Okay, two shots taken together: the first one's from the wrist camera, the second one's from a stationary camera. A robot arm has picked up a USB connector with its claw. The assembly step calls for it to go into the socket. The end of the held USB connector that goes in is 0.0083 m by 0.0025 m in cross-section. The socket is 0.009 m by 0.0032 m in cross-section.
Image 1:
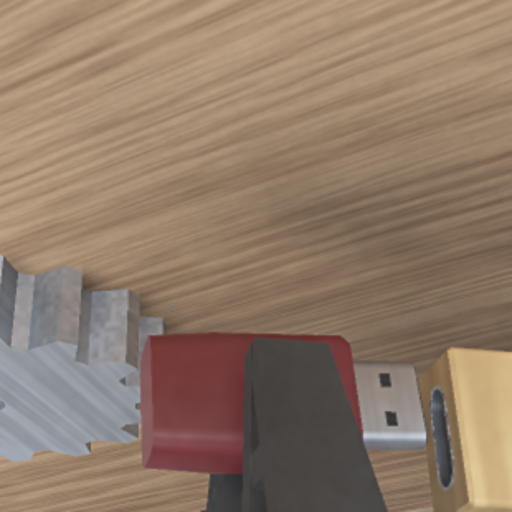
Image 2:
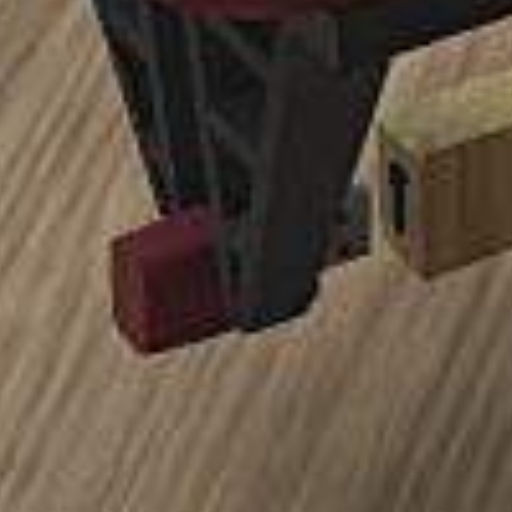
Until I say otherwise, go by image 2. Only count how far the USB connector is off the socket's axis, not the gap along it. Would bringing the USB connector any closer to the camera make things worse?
No
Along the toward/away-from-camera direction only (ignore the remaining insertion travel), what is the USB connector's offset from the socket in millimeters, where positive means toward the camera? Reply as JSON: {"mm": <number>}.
{"mm": -2.9}
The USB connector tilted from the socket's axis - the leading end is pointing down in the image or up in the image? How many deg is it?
1 degree down
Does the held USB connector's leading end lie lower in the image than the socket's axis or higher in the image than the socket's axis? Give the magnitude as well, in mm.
0.5 mm lower
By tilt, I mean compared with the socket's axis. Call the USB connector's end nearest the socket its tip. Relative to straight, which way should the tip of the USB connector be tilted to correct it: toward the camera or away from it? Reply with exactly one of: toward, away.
toward
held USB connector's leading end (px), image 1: (418, 405)
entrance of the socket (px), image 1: (441, 437)
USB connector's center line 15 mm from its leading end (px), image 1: (262, 402)
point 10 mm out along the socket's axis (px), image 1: (339, 430)
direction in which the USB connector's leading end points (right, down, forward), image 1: [0.98, 0.07, 0.17]
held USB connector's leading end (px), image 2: (365, 217)
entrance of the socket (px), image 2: (399, 199)
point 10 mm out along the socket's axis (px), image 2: (307, 232)
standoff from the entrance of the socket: 2.7 mm
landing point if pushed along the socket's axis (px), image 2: (390, 208)
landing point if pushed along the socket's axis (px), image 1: (445, 407)
